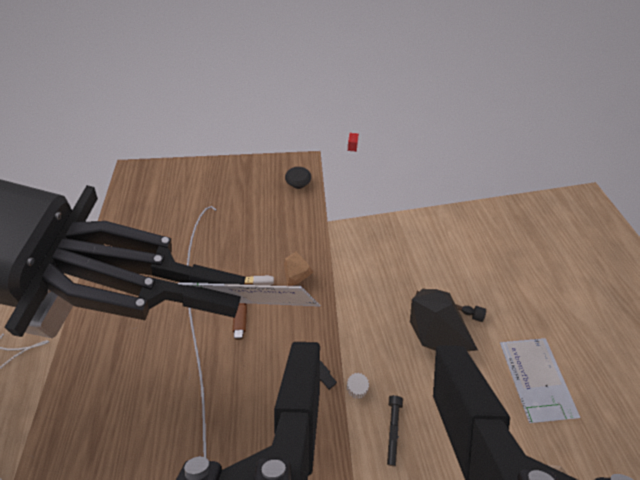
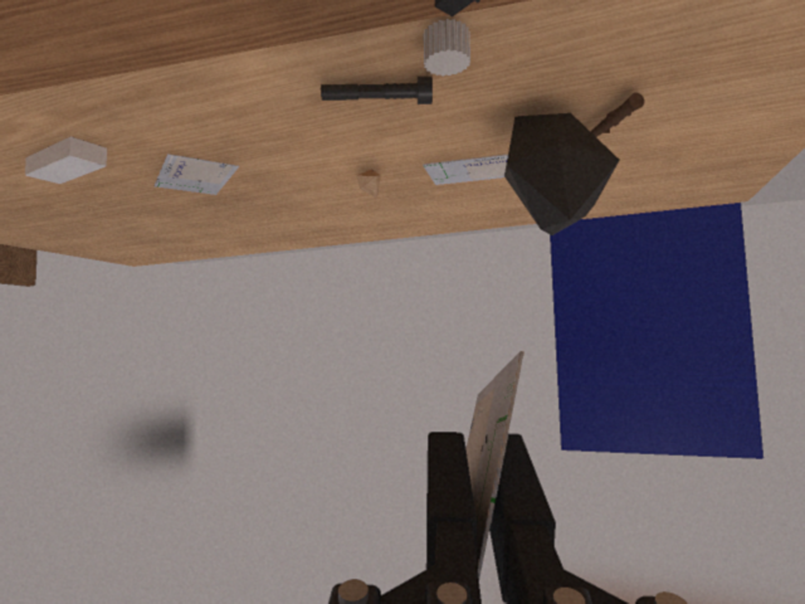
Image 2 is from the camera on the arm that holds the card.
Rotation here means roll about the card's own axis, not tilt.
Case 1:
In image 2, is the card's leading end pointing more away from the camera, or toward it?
Away
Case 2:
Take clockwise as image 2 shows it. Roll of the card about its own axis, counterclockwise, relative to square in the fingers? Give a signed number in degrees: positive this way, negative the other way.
-13
